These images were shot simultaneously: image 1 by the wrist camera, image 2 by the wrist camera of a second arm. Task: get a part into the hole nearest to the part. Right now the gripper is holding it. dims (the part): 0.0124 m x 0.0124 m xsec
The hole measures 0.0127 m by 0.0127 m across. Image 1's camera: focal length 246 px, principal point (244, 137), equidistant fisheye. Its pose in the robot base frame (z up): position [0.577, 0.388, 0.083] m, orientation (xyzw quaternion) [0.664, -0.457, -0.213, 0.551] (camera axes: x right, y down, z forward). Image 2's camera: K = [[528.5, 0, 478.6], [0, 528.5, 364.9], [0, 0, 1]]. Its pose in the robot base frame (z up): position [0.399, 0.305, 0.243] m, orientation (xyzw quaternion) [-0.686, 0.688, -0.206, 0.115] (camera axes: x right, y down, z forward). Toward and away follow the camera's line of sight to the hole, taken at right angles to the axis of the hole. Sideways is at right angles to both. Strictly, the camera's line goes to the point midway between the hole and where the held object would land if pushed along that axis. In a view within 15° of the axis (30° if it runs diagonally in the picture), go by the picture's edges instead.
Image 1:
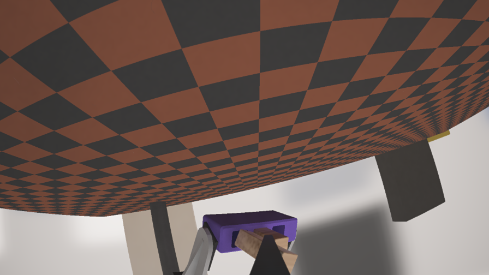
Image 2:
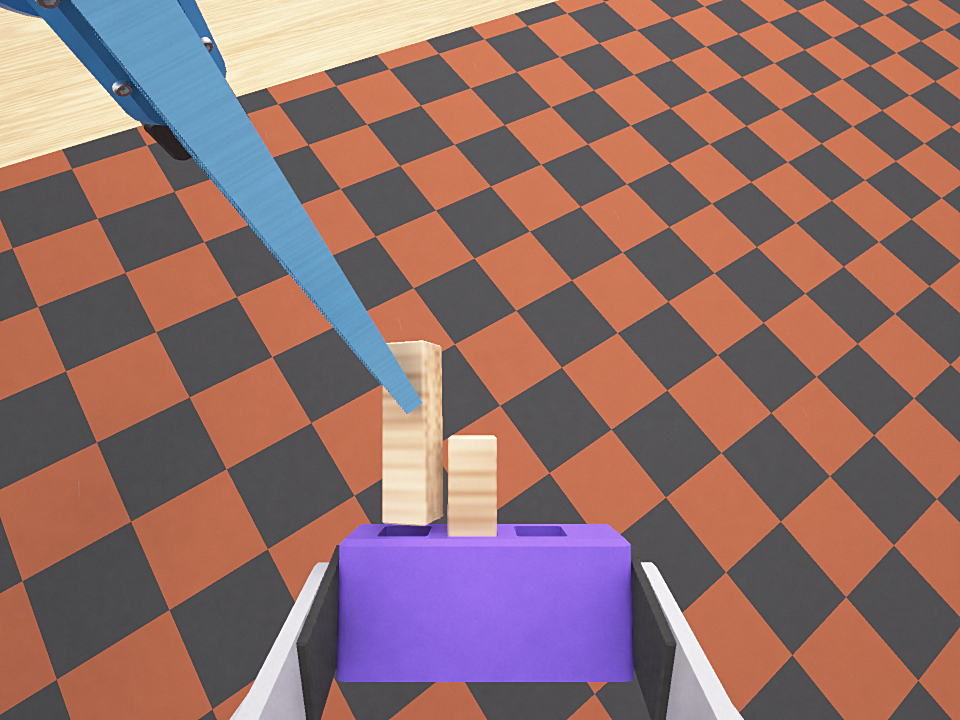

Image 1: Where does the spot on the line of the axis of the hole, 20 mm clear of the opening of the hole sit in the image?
(255, 248)

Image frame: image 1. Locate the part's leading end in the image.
(244, 238)

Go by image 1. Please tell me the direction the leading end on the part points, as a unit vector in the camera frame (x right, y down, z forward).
[-0.51, 0.02, 0.86]

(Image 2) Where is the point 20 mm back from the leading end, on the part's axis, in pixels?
(413, 443)

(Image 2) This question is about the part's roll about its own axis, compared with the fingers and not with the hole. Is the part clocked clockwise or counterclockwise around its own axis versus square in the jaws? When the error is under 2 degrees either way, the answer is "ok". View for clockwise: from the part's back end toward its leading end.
clockwise

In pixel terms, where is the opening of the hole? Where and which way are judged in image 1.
(239, 238)

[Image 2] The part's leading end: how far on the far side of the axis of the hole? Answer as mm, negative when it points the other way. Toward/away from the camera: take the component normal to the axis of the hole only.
1

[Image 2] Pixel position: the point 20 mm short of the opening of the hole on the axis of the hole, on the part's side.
(406, 452)

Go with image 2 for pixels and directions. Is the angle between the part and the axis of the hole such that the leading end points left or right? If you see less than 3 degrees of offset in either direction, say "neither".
neither

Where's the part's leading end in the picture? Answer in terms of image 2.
(413, 520)

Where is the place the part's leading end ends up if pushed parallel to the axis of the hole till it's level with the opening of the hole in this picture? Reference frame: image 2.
(413, 530)

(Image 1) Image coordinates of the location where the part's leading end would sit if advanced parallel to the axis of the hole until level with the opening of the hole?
(242, 237)

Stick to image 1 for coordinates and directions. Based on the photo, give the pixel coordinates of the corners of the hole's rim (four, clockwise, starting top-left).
(232, 231), (248, 229), (246, 245), (231, 248)

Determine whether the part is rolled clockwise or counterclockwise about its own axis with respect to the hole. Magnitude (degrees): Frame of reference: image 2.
19 degrees clockwise

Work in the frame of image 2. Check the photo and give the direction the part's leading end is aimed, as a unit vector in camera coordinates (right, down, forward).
[0.02, 1.00, -0.10]

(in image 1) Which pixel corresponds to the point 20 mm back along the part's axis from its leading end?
(260, 248)

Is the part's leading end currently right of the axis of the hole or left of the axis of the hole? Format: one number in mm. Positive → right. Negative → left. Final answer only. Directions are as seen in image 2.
2

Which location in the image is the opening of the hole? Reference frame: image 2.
(405, 531)

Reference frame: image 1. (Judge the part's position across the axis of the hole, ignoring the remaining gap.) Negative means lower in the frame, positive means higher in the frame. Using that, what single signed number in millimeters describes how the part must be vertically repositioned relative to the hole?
-2 mm

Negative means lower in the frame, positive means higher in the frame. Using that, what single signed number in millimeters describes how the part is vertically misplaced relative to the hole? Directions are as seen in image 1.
+2 mm
